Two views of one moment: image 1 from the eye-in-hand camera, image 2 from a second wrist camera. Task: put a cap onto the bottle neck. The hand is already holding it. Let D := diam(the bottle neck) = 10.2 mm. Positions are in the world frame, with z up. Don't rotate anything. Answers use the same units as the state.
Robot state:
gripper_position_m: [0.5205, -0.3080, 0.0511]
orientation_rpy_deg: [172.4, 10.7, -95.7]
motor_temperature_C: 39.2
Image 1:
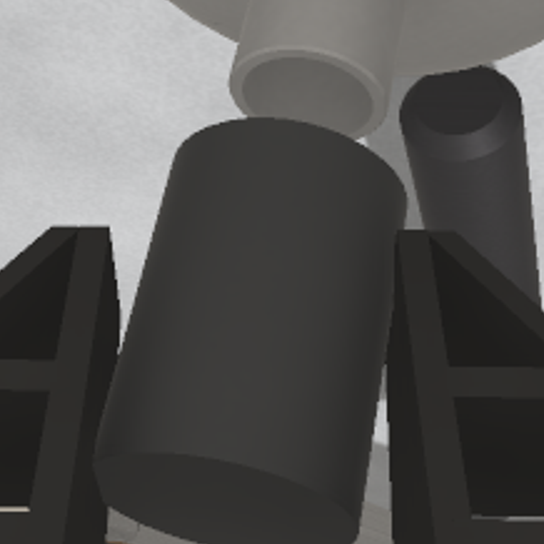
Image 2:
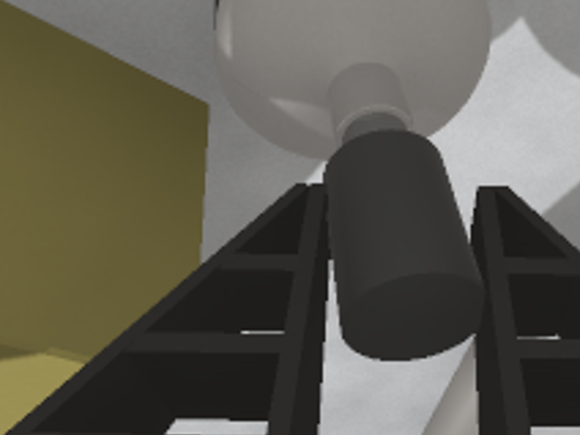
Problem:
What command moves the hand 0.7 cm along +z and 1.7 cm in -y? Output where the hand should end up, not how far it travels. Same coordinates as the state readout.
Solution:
[0.5205, -0.3250, 0.0581]
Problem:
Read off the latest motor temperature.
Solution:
39.2 C
